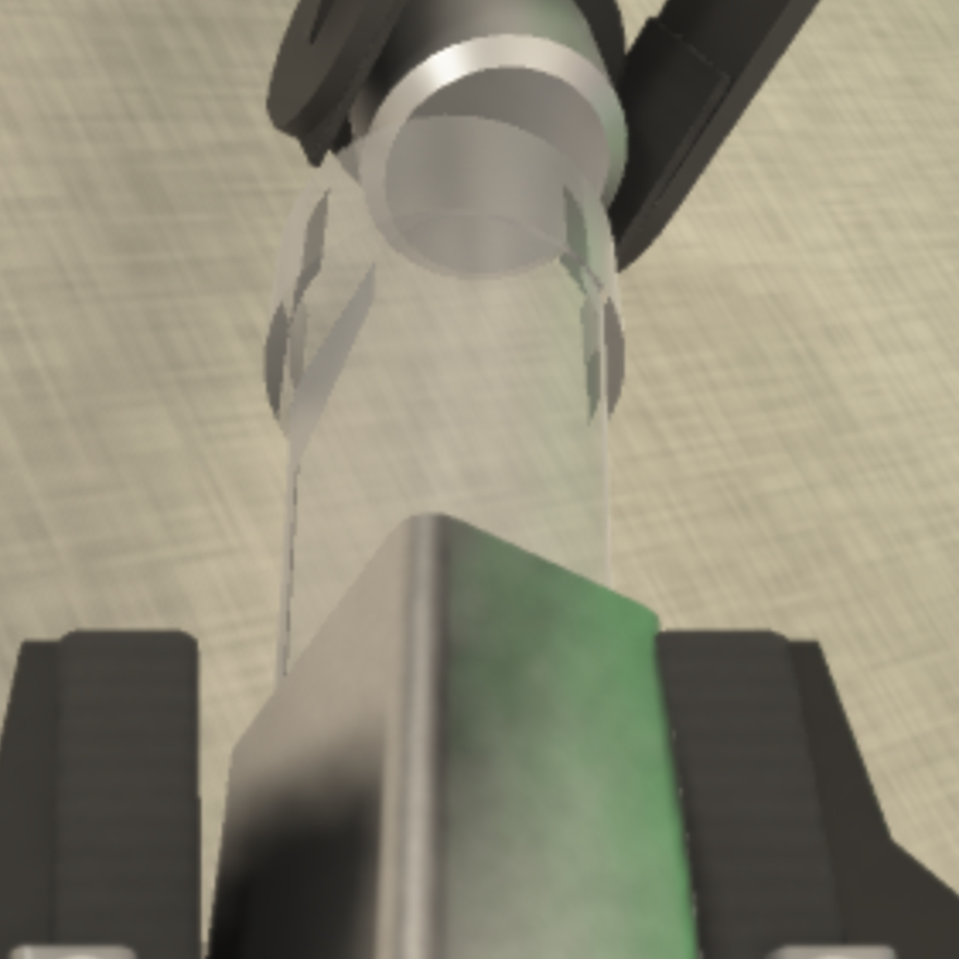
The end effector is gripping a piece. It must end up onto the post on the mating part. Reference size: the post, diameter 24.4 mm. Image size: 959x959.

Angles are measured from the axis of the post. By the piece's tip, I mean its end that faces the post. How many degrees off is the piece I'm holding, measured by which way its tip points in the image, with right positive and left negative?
7°
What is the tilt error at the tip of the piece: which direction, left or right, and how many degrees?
Right, 7°
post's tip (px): (496, 174)
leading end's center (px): (443, 270)
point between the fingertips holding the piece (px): (407, 701)
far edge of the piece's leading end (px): (478, 405)
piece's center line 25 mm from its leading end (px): (440, 439)
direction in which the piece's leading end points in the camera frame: [0.12, -0.69, 0.72]
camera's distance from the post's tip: 18.2 cm
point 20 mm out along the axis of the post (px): (527, 287)
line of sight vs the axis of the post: 29 deg
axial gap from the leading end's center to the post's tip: 15.1 mm
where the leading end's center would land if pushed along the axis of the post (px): (425, 186)
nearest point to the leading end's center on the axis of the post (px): (519, 258)
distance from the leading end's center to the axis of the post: 6.5 mm
